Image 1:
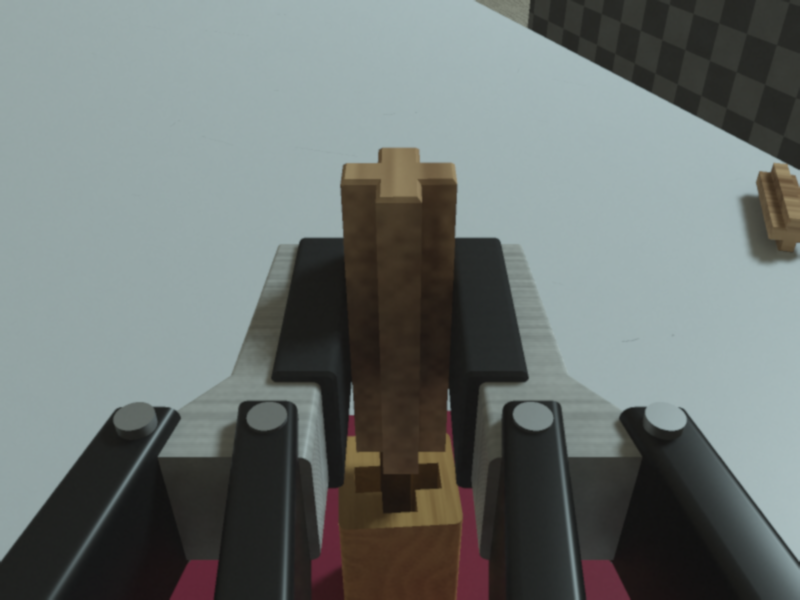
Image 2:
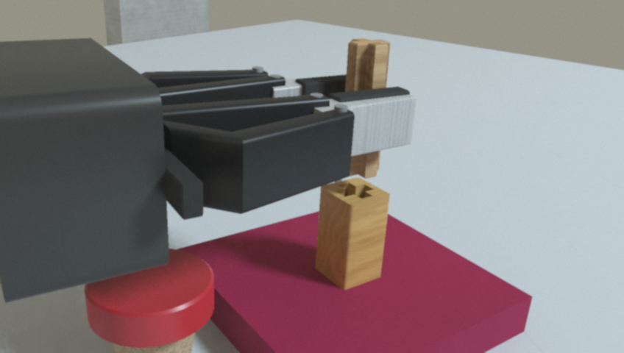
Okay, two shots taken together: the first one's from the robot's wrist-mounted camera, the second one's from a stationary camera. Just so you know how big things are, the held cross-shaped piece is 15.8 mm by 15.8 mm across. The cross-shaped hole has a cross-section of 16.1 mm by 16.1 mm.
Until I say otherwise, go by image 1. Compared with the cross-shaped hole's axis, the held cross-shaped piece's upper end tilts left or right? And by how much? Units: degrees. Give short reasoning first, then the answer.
Bottom at [400, 441]
50 mm back along its center line: [399, 198]
If it were straight, that would be at [401, 196]
The difference has a component of 2.1 px left
At about 7.08 px/mm, that's 2.1 / 7.08 = 0.3 mm
Its upper end leans asin(0.3 / 50) = 0° that way
Final answer: 0 degrees

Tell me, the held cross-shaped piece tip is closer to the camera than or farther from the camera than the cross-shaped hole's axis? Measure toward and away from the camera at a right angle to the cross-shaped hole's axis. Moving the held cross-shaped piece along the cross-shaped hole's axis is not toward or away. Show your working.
Image 1: bottom at [400, 441], cross-shaped hole at [397, 477]
Image 2: bottom at [359, 171], cross-shaped hole at [355, 190]
Let g be the gap along the axis, d the offset away from image 1's camera, and s the offset to the right in image 1
s ≈ 0.6 mm
In image 1 it looks 6.4 mm out along the axis: 0.65 g + 0.76 d = 6.4
In image 2 it looks 8.0 mm out along the axis: 0.92 g + 0.24 d - 0.32 s = 8.0
Solving: g = 8.6 mm, d = 1.0 mm
Final answer: farther

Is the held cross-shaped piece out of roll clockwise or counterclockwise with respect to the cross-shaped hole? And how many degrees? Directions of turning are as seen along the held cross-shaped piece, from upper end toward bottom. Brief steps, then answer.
Across its bottom, its midline runs from [360, 441] to [441, 441]
Matched to the cross-shaped hole, that would run from [360, 443] to [440, 439]
So it's rolled about 4° clockwise
Final answer: 4 degrees clockwise
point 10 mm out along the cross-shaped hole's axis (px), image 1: [397, 440]
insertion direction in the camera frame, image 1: [0.00, 0.81, 0.59]
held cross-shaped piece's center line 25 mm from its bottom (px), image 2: [363, 114]
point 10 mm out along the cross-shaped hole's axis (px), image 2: [357, 168]
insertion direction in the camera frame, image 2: [-0.05, 0.92, 0.39]
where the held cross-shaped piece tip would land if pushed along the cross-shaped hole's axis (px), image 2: [357, 190]
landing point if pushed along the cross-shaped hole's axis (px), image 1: [400, 473]

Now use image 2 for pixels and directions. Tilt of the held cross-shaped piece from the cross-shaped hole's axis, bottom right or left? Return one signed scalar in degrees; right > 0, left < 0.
1
